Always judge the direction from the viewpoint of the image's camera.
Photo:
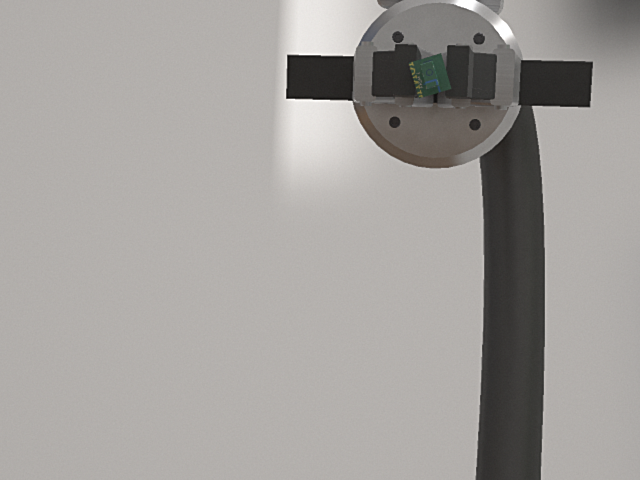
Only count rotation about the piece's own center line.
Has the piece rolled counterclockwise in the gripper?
yes
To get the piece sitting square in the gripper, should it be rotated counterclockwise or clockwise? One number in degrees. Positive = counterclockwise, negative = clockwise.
-18
